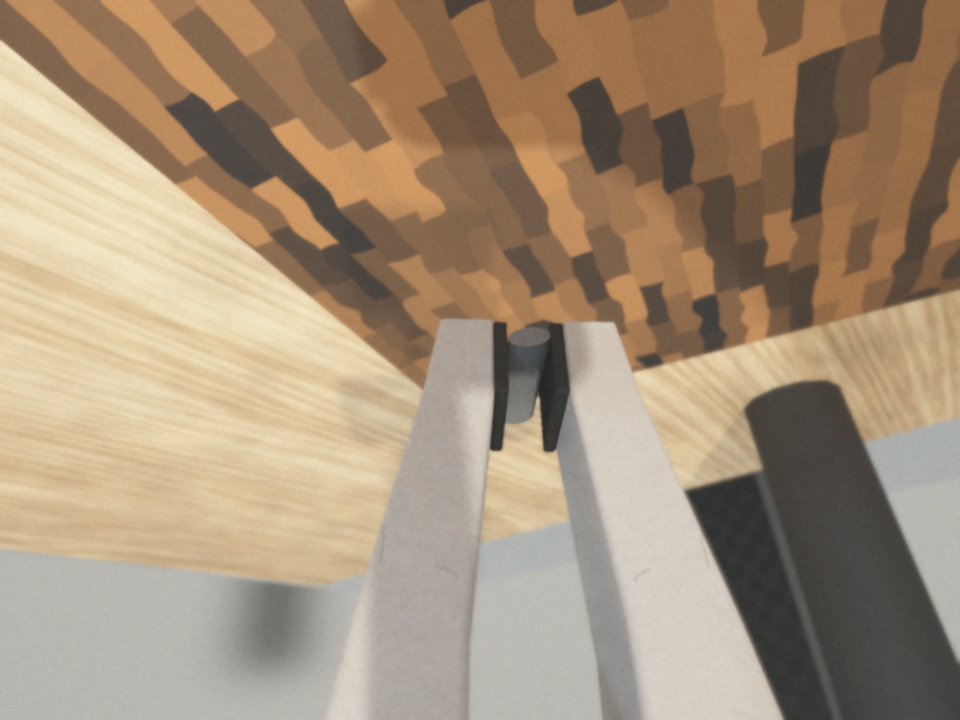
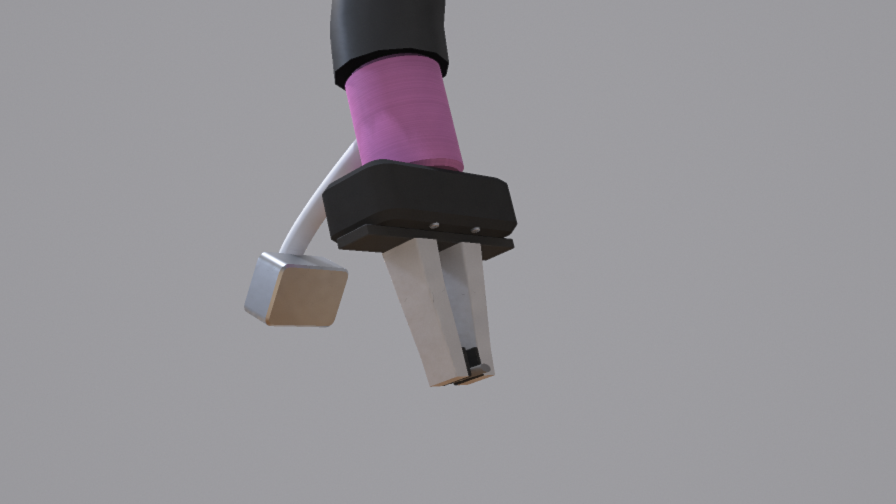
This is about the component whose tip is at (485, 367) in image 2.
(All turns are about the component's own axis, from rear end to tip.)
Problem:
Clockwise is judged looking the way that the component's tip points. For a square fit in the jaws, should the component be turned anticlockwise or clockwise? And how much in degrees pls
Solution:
12° clockwise
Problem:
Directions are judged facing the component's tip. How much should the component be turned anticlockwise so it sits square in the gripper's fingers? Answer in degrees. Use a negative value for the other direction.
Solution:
12
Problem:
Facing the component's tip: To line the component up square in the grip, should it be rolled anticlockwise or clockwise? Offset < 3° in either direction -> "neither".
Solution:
Anticlockwise
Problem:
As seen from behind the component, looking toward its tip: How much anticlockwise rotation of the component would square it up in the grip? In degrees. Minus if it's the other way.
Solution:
-12
